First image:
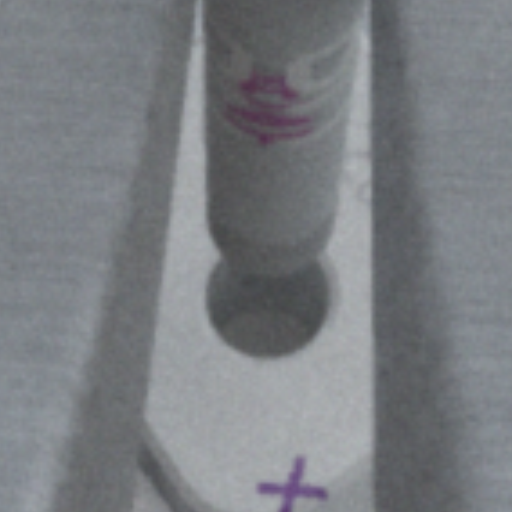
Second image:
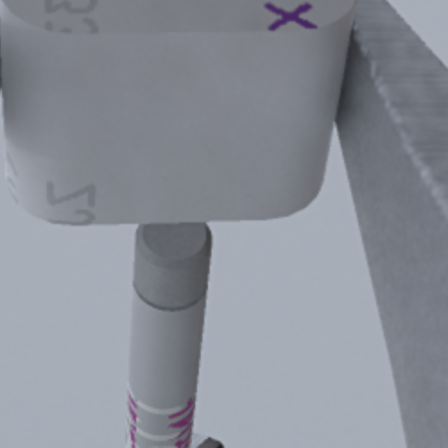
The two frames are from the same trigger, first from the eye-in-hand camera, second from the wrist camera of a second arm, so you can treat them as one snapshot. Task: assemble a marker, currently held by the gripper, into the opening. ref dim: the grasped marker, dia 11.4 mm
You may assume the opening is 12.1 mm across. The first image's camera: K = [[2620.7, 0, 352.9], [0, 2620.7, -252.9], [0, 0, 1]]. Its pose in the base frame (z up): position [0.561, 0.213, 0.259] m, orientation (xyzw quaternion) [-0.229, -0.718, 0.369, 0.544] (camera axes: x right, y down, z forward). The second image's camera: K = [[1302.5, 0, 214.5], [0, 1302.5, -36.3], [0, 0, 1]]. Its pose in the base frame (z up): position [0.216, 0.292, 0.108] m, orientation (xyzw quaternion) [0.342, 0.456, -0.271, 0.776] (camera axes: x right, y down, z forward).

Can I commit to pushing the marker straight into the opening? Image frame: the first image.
Yes. It's lined up and straight, so guide it straight in.

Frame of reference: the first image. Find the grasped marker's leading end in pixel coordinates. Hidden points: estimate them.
[270, 216]

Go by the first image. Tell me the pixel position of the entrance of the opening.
[267, 294]

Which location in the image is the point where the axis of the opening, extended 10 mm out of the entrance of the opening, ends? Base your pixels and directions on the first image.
[269, 265]

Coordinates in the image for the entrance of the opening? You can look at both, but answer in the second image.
[183, 116]

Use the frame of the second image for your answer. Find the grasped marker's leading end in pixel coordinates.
[174, 233]

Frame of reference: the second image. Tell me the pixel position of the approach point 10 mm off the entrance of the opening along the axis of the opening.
[179, 167]

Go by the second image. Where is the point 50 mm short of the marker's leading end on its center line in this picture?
[159, 423]

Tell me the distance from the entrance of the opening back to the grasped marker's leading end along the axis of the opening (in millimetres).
24.7 mm

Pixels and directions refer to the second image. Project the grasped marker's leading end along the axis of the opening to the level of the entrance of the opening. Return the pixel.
[183, 115]

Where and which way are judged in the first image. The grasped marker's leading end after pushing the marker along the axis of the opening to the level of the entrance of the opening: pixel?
[266, 291]
